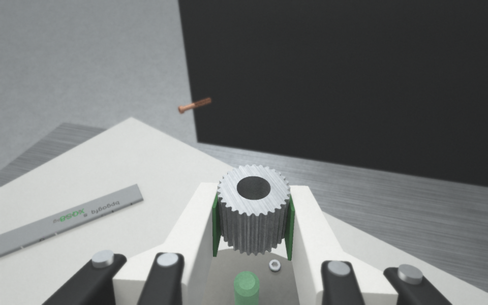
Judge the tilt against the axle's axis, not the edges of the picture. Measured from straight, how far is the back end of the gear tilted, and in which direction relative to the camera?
2.5°, away from the camera
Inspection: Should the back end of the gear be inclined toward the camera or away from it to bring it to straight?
The back end should be inclined 2.5° toward the camera.
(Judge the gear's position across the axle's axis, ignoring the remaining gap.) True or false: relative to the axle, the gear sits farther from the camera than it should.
True
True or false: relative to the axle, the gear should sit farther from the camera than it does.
False
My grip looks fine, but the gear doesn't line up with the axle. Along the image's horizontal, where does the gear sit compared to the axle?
To the right of it.
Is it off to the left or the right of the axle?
right
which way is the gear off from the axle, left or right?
right
